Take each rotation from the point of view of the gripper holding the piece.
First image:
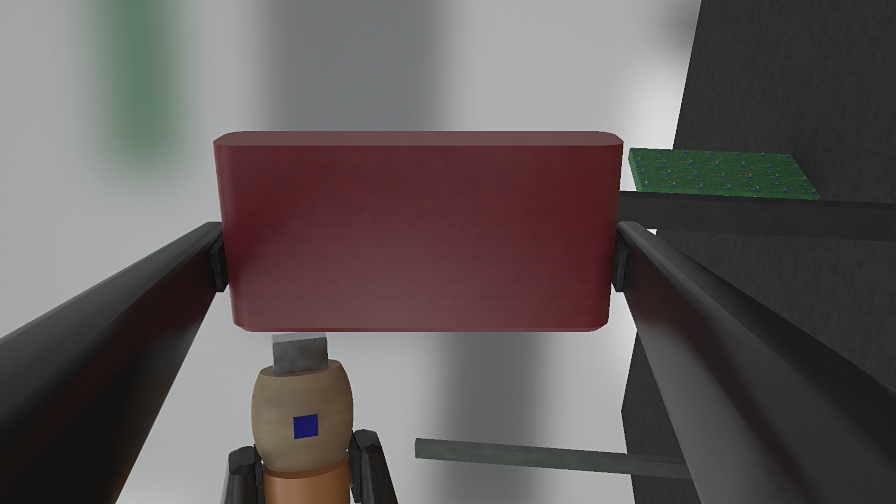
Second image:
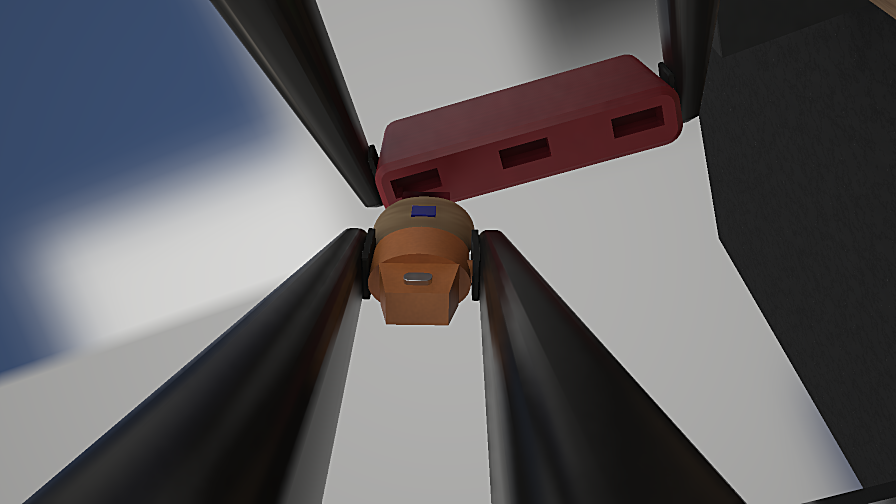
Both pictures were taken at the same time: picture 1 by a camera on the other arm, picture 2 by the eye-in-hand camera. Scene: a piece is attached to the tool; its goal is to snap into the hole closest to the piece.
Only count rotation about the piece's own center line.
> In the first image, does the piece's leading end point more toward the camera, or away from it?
toward
